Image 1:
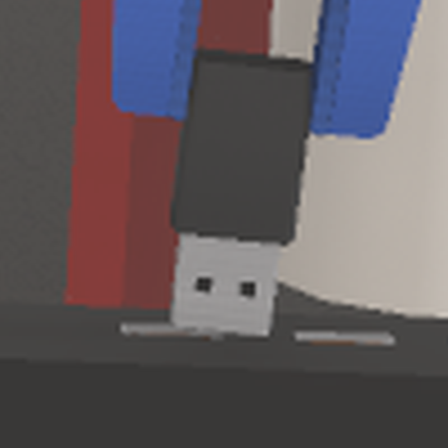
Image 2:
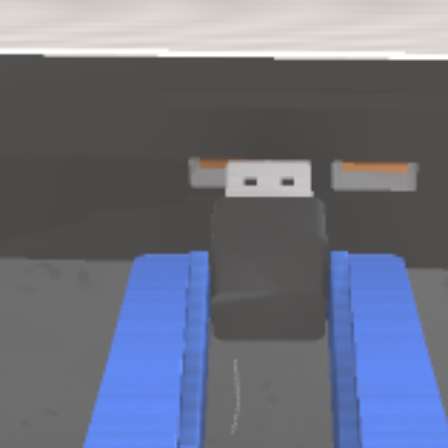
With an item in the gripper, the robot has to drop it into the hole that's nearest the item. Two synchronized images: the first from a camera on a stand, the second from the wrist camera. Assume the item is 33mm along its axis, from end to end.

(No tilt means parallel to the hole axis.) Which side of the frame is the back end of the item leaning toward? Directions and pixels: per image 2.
Right

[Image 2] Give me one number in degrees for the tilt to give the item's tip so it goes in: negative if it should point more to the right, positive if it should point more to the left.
-4°

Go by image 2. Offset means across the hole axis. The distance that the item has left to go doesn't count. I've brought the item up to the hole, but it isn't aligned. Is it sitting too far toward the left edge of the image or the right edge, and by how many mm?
The right edge, 5.5 mm

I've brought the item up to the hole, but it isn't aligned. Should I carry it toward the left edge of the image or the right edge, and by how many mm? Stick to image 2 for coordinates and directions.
The left edge, 5.5 mm

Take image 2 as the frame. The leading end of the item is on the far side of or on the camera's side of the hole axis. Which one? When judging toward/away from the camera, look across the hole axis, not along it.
camera's side

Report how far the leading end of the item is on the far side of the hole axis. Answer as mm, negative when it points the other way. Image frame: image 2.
-1.2

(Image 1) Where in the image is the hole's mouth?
(172,330)

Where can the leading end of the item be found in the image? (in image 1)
(218,327)

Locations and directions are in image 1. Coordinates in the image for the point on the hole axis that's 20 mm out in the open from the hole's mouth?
(181,169)

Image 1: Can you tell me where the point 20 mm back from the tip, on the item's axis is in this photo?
(239,168)

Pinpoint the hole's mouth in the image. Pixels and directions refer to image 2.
(231,173)

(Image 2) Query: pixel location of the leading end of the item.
(268,173)

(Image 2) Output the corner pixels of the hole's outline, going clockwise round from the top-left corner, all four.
(188,158), (272,159), (273,188), (190,186)

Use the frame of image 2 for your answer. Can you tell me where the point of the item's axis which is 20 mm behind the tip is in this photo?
(268,253)

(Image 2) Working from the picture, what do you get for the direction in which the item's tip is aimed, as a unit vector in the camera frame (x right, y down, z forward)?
[0.00, -0.60, 0.80]

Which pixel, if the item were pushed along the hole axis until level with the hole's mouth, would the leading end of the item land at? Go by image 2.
(269,171)

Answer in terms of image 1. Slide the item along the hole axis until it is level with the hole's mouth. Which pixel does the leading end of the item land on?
(218,332)
